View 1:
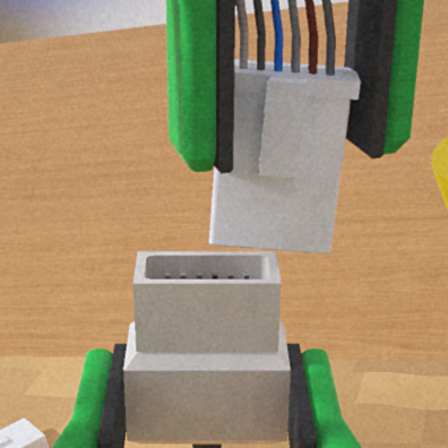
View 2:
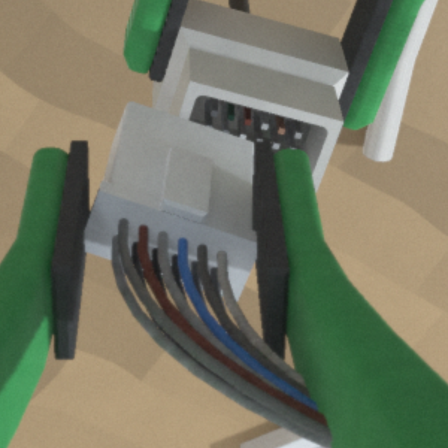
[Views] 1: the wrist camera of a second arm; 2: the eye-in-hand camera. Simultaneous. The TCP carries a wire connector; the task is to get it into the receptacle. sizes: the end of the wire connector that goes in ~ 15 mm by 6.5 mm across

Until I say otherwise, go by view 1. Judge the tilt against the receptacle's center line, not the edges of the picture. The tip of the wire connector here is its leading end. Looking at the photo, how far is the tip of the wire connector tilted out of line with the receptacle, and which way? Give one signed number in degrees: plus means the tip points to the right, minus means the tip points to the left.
-3.6°
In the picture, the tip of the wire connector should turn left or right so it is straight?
right
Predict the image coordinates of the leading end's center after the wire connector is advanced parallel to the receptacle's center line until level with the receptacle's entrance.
(268, 261)
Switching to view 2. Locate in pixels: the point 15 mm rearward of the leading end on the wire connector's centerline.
(174, 213)
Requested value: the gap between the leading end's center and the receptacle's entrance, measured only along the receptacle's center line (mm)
2.8
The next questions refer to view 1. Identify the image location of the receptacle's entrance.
(207, 267)
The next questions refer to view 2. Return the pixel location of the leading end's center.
(183, 145)
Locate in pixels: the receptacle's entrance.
(254, 138)
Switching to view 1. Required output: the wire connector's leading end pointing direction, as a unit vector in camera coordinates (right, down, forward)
[-0.06, 0.88, 0.47]
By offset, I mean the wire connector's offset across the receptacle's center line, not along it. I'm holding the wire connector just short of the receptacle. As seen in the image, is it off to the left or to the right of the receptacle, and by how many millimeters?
To the right, 7.8 mm
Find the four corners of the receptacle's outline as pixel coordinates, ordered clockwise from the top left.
(146, 255), (267, 255), (270, 279), (143, 279)
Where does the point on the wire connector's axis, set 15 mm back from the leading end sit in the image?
(281, 123)
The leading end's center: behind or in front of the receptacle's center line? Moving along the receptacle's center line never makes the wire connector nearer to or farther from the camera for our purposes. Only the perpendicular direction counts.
behind
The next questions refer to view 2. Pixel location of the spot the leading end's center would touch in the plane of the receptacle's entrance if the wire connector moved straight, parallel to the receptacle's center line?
(183, 133)
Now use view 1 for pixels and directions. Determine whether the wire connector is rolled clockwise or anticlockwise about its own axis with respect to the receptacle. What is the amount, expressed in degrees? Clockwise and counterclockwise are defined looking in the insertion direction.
2.7° clockwise
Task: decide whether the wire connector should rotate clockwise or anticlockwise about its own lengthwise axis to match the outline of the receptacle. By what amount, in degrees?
2.7° anticlockwise
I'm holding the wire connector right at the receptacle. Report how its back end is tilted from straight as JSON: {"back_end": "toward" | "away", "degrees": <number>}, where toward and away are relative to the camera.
{"back_end": "away", "degrees": 1.6}
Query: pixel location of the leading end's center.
(269, 240)
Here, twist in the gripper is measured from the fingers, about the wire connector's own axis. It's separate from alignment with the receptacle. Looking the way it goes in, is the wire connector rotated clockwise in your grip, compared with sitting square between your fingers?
Yes
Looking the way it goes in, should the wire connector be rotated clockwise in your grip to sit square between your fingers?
No
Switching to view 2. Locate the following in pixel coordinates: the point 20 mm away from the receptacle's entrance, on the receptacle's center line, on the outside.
(265, 228)
